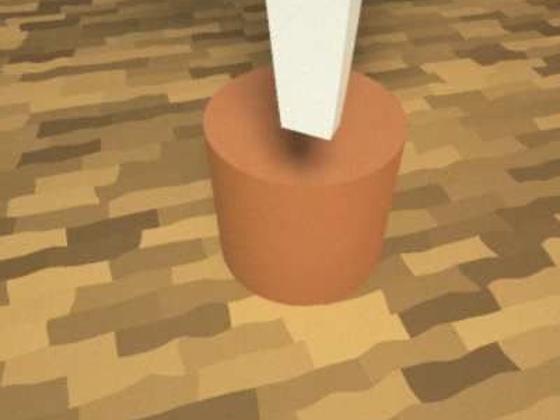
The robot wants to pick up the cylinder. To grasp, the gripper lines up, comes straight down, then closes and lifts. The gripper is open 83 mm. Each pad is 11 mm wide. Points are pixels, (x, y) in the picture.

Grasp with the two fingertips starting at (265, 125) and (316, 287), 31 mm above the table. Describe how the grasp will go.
It's held firmly, and lifts cleanly.
